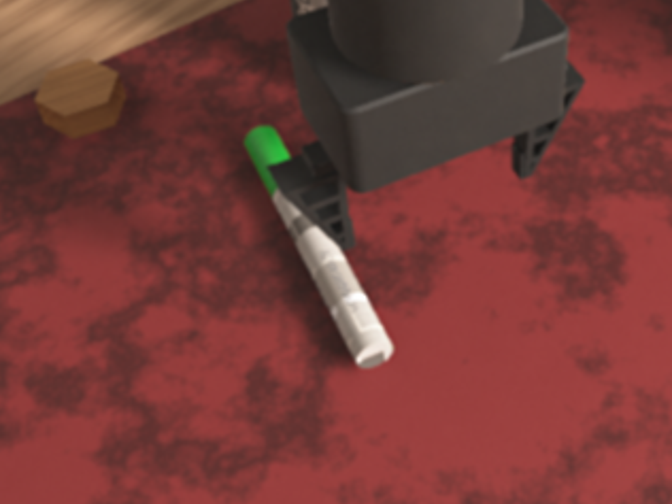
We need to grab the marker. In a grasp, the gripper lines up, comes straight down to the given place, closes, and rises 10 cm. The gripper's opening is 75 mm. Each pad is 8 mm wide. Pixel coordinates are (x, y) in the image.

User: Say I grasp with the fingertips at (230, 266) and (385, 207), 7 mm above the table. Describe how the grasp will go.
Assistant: It's held firmly, and lifts cleanly.
